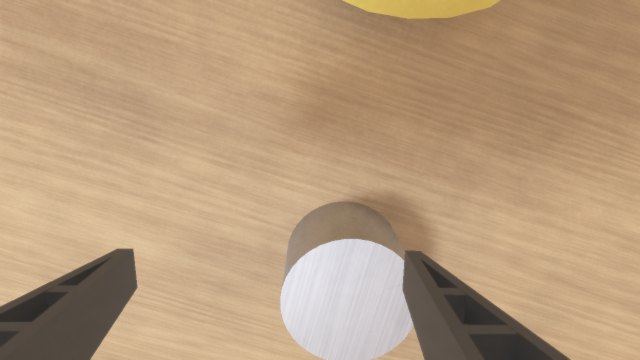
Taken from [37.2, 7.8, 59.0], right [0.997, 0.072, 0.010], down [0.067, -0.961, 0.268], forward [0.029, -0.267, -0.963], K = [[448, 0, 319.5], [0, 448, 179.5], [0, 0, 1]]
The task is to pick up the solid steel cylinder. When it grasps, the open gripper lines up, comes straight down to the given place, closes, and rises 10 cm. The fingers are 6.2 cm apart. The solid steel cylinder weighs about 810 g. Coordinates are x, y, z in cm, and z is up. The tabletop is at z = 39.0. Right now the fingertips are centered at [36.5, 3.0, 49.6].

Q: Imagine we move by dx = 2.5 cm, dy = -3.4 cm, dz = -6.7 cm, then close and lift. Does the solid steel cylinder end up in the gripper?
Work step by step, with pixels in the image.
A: Open fingertips: [266, 274] and [423, 275]
Their height above the table: 3.9 cm
Way in: clear.
The fingers overlap it by 0.6 cm from their tips.
Width at the pads: 5.3 cm
Once gripped, the pads press on it about 10° from head-on.
Weight: about 810 g
Center of mass: [346, 276], 1.0 cm horizontally from the middle of where it's gripped
The pads can hold that.
Answer: Yes.

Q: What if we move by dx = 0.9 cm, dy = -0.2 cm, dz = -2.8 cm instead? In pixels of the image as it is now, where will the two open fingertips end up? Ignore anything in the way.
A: [205, 232] and [416, 234]

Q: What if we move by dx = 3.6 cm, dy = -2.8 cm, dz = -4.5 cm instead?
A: [292, 288] and [470, 289]

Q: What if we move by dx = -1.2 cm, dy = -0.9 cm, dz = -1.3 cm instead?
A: [108, 274] and [344, 276]

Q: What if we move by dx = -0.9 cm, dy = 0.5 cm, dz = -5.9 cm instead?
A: [174, 177] and [349, 178]

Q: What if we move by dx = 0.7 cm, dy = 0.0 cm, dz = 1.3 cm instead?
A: [145, 299] and [449, 301]

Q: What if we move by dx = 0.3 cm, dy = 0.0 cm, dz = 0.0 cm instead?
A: [150, 269] and [418, 271]
